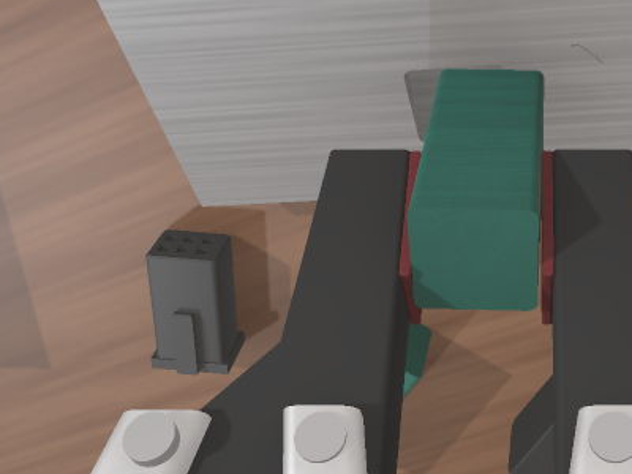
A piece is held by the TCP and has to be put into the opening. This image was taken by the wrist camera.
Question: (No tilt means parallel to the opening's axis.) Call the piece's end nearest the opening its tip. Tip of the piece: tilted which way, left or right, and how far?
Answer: 2.3° to the right
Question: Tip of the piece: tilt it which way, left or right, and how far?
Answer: 2.3° to the left
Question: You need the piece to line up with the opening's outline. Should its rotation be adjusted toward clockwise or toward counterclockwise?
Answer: It should be adjusted toward counterclockwise.
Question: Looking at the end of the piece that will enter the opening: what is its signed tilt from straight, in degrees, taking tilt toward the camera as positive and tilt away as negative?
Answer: -13.5°
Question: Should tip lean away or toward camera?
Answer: toward
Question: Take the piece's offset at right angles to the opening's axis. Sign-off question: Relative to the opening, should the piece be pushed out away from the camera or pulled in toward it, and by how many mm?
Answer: Out away from the camera, 3.0 mm
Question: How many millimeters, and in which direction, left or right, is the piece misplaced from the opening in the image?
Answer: 4.2 mm, right
